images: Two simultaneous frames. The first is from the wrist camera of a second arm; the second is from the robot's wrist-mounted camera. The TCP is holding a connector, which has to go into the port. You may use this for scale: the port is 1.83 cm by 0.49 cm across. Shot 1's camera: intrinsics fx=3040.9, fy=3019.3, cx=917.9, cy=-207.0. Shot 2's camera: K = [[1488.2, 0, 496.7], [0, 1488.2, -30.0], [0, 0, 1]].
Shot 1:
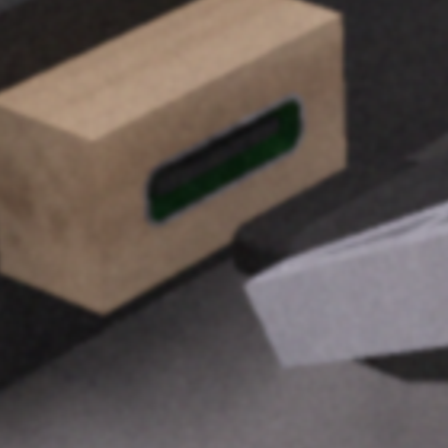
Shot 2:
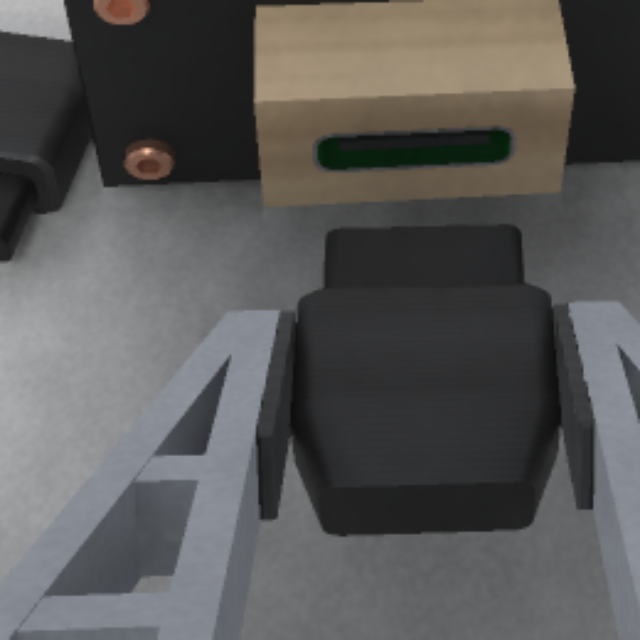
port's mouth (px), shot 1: (226,159)
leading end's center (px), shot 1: (310,208)
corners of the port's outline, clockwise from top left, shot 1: (146,174), (300,93), (302,144), (149,228)
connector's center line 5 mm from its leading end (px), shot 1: (354,225)
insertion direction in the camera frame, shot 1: [-0.85, -0.22, 0.47]
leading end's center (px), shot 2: (423,239)
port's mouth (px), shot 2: (415,149)
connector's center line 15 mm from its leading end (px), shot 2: (425,384)
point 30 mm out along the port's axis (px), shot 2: (439,443)
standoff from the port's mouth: 8.9 mm
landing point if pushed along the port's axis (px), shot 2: (417,162)
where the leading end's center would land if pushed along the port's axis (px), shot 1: (229,179)

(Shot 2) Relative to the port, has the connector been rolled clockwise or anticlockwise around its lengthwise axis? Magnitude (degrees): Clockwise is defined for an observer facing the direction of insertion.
2° anticlockwise

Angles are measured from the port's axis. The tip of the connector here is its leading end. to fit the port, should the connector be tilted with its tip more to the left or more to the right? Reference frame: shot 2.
left

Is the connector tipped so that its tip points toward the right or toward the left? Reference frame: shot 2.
Its tip points toward the right.

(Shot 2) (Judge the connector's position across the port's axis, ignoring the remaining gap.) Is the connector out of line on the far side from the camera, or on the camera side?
On the far side from the camera, 2.0 mm.

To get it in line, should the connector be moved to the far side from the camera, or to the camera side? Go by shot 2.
To the camera side, 2.0 mm.

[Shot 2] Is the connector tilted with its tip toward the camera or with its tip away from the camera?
It's tilted 2° with its tip away from the camera.

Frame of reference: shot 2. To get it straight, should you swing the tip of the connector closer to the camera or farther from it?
closer
